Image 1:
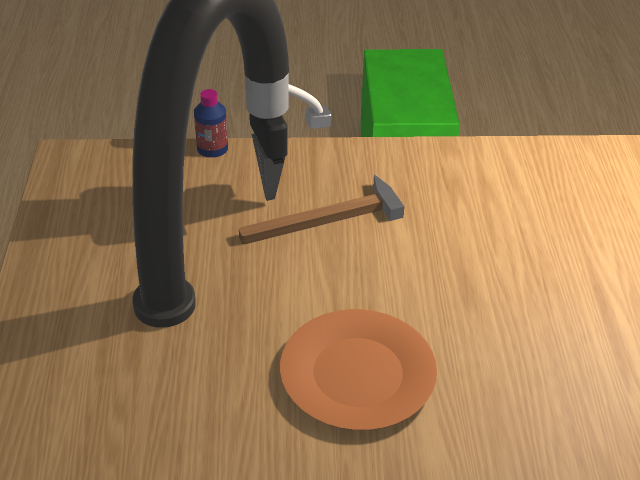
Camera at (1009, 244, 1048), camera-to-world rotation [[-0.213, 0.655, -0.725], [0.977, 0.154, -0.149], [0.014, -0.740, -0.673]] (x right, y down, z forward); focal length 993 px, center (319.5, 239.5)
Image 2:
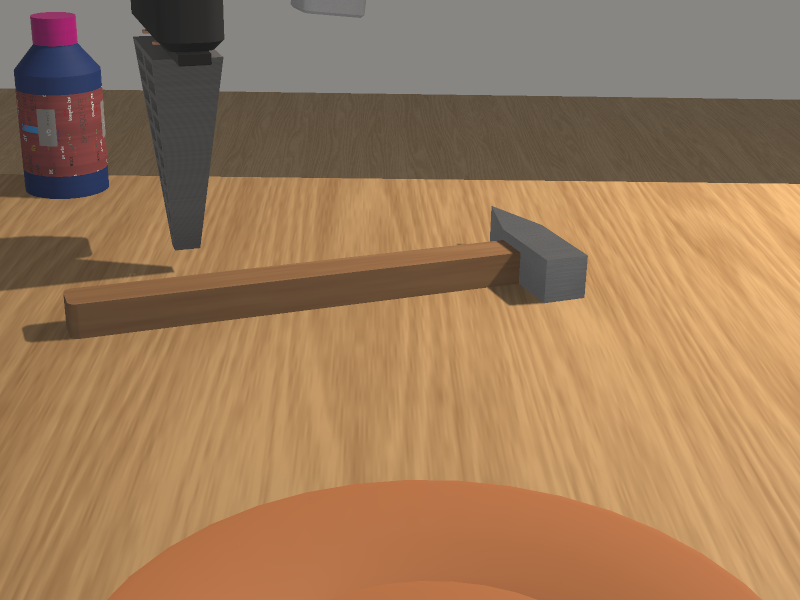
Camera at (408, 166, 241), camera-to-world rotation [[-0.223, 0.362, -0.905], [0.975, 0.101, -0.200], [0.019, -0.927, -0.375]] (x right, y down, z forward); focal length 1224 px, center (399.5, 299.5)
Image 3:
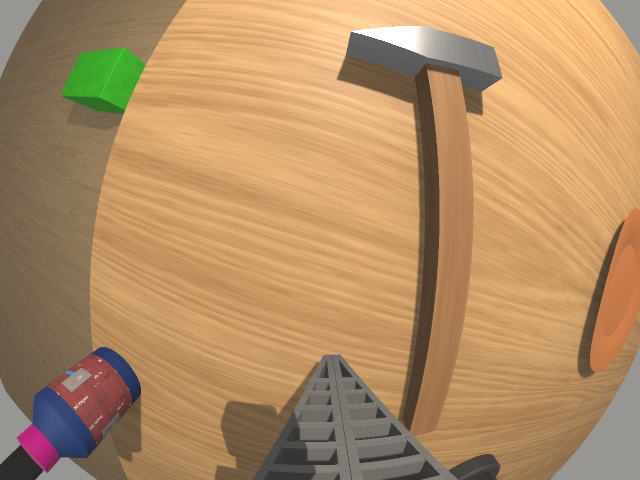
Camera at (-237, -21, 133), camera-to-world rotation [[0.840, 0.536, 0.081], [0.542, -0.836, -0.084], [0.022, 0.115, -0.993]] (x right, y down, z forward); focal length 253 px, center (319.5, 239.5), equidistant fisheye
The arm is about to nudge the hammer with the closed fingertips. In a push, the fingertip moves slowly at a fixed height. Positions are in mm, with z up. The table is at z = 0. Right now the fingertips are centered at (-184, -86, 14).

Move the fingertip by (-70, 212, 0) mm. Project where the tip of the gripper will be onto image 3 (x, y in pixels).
(417, 10)

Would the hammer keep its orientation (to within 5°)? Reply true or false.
false

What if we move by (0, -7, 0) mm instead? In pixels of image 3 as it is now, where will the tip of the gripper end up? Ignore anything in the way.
(325, 372)

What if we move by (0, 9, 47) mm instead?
(352, 413)
